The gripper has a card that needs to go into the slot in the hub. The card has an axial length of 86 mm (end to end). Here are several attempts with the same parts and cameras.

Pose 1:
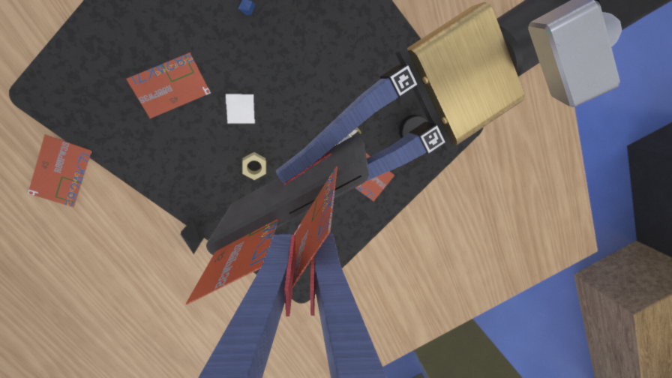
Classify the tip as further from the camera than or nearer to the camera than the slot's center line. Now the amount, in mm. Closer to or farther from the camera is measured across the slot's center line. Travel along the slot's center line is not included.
further, 4.0 mm
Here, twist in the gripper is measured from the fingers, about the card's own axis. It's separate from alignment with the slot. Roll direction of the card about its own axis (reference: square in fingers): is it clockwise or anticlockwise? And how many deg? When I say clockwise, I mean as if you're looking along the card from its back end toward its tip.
clockwise, 30 deg
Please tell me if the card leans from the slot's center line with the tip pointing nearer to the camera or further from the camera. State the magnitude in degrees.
further, 4 deg
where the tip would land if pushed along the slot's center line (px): x=315, y=199

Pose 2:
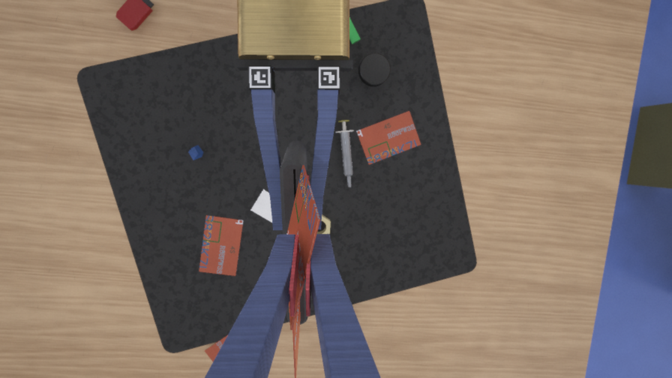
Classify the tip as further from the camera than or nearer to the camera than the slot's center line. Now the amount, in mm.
nearer, 3.6 mm
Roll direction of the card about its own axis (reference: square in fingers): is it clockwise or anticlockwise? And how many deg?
clockwise, 14 deg
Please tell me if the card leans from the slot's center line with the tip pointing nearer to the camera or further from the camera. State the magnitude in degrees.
further, 2 deg
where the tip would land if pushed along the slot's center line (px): x=294, y=203

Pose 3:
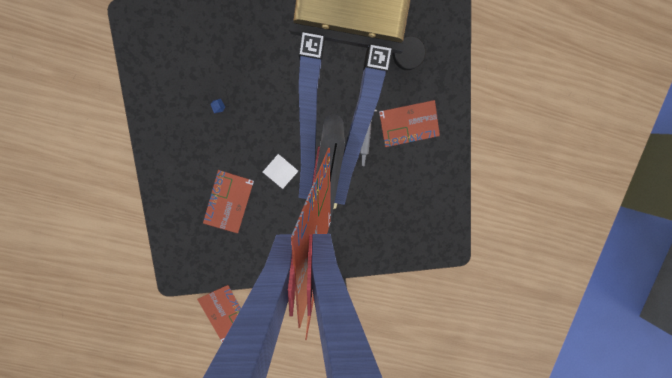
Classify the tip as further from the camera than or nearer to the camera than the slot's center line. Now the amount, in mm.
nearer, 2.7 mm
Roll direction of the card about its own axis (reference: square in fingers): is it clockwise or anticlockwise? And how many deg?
anticlockwise, 1 deg
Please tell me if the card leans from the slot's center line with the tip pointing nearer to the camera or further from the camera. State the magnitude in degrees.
nearer, 7 deg
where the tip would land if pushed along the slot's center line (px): x=329, y=178

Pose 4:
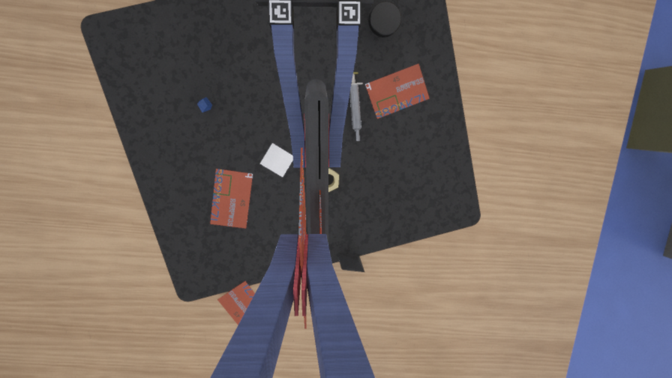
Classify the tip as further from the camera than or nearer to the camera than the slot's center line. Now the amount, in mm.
further, 22.6 mm
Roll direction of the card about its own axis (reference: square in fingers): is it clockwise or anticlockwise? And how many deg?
anticlockwise, 1 deg
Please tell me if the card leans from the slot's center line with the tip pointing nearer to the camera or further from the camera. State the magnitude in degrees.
nearer, 6 deg
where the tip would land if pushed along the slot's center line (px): x=304, y=172

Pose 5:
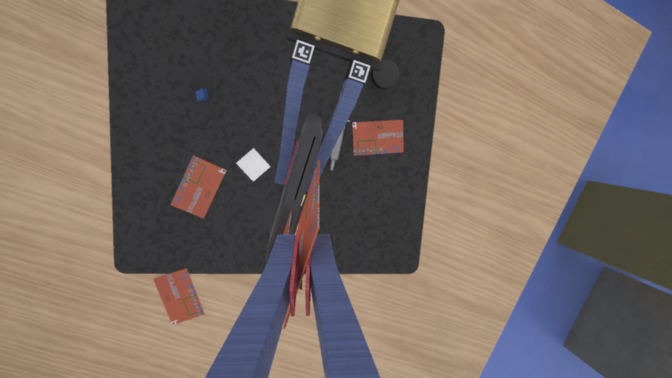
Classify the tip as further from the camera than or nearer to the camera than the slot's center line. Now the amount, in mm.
further, 0.7 mm
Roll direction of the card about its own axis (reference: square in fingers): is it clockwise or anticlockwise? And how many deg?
clockwise, 17 deg
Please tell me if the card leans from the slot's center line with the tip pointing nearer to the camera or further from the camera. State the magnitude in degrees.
0 deg
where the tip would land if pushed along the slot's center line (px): x=309, y=170

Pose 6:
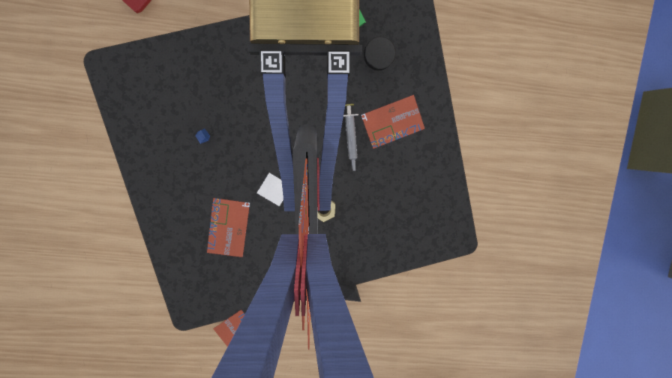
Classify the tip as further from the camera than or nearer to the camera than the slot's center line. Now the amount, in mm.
0.0 mm
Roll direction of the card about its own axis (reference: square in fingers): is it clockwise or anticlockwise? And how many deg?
0 deg
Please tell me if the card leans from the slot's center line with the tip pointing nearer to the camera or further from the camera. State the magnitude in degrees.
0 deg
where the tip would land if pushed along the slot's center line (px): x=307, y=190

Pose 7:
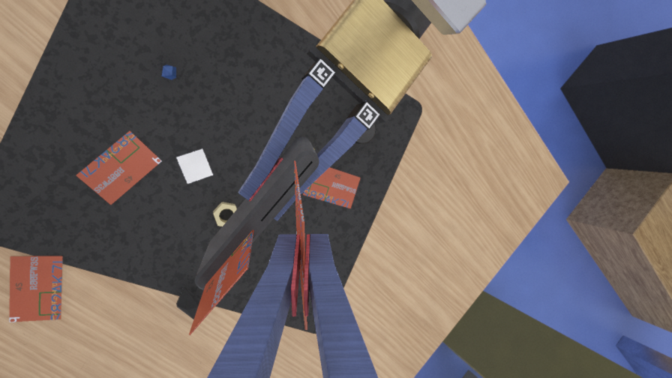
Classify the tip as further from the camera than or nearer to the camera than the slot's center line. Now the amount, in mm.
further, 2.2 mm
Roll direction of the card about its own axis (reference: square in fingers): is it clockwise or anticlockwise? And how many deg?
0 deg
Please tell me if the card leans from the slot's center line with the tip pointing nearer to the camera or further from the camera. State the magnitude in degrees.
nearer, 3 deg
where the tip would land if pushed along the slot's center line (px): x=295, y=193

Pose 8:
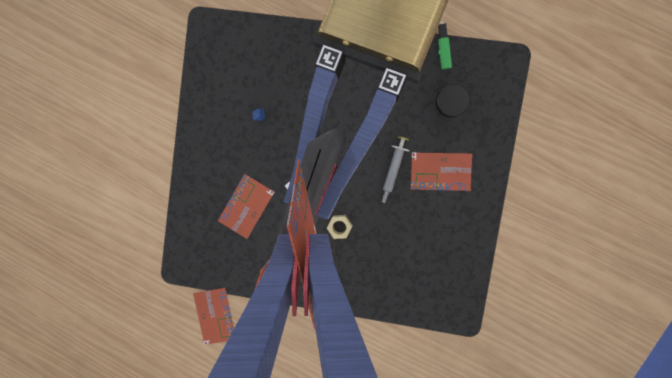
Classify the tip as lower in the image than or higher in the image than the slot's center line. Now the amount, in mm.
lower, 5.5 mm
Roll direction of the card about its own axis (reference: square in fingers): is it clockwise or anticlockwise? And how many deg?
anticlockwise, 11 deg
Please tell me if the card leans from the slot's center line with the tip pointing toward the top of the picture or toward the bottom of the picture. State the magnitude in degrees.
up, 6 deg
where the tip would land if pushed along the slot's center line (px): x=310, y=195
